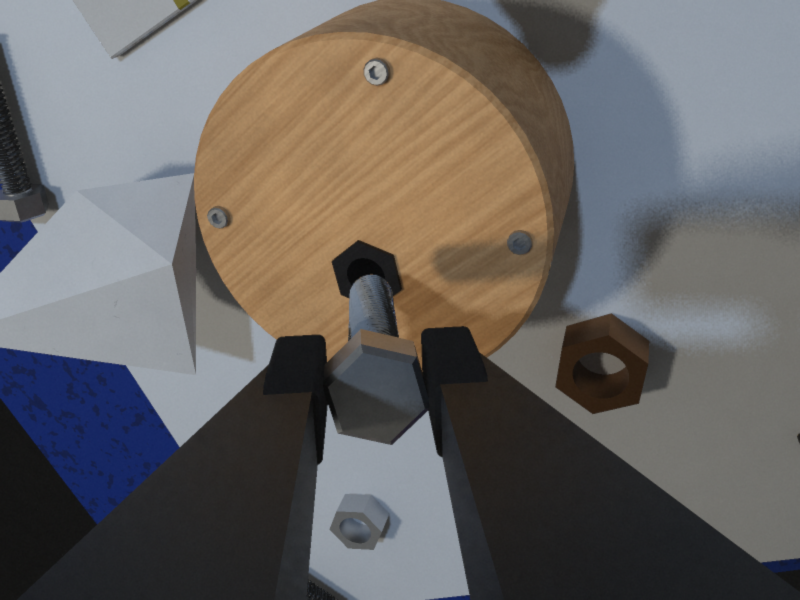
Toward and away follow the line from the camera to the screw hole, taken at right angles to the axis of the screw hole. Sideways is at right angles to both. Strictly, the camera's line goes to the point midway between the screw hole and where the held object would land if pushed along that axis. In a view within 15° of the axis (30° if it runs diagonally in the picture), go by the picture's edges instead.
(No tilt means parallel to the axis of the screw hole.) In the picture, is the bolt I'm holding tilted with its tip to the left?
Yes

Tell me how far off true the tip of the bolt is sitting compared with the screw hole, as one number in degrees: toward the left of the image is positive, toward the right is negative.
9°

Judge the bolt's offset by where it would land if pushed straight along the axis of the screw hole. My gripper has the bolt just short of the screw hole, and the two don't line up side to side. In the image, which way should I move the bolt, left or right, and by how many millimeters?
Left, 3.5 mm

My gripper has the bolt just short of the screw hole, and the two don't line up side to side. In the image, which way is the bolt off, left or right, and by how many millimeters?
Right, 3.5 mm

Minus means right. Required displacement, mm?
3.5 mm

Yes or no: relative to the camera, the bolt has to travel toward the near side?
No

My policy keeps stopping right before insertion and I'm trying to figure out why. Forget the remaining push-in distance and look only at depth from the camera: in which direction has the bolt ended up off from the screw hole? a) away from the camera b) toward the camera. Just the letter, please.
b

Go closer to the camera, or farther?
Farther.

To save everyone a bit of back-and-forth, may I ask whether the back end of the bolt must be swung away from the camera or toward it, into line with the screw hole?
Away

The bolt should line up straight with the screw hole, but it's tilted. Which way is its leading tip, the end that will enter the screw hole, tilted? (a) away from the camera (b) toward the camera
a
